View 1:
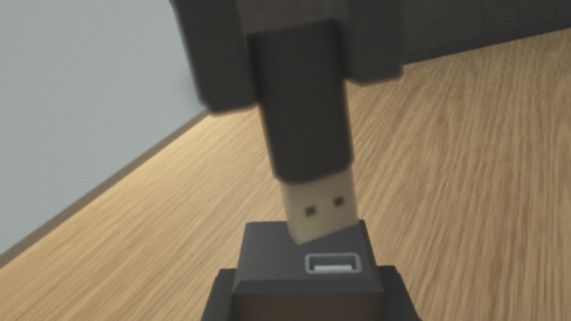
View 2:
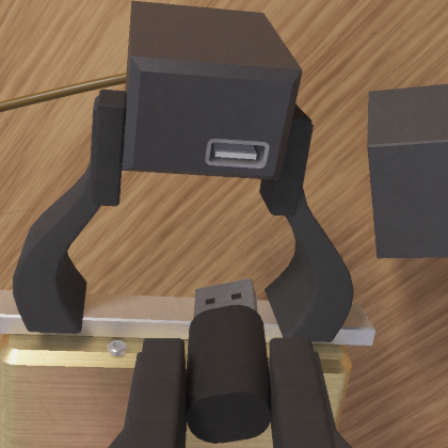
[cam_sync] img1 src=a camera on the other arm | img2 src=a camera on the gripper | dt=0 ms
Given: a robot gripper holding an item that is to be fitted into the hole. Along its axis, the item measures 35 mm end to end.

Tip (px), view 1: (324, 228)
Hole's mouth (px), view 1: (332, 262)
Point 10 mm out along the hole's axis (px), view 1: (333, 233)
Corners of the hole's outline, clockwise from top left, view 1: (308, 256), (355, 255), (358, 269), (309, 270)
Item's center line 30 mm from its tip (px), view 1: (295, 59)
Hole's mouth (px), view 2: (237, 153)
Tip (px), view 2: (225, 292)
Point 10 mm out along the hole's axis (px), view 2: (243, 175)
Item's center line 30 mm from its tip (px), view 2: (228, 396)
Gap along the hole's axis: 27.0 mm
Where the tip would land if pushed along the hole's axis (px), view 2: (211, 219)
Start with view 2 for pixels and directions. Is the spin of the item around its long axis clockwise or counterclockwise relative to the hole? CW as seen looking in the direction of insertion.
Counterclockwise
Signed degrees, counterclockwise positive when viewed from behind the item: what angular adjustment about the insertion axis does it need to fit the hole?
-21
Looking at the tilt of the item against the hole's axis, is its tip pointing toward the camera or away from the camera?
Away
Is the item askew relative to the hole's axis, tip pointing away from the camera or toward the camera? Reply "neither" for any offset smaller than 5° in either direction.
Away
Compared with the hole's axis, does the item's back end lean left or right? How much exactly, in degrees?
Left, 5°
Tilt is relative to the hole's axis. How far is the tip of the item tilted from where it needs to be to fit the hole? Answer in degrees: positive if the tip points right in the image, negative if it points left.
+5°
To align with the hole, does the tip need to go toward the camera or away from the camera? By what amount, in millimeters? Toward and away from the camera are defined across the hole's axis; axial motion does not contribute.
Toward, 16.1 mm
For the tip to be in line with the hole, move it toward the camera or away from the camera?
Toward
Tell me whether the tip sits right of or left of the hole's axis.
Left
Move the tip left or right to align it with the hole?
Right
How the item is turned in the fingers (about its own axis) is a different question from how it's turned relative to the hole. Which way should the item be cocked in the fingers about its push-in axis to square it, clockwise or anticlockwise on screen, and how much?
clockwise, 12°
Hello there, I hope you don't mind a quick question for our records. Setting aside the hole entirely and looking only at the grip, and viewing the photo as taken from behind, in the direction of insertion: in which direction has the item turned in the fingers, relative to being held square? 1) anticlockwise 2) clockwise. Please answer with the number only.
1
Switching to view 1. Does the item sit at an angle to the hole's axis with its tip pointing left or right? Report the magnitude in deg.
Right, 8°
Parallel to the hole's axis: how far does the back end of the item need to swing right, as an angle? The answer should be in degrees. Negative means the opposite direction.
8
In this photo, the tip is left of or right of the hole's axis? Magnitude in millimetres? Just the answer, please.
Left, 1.9 mm
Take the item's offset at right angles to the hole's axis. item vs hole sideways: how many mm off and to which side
1.9 mm, left
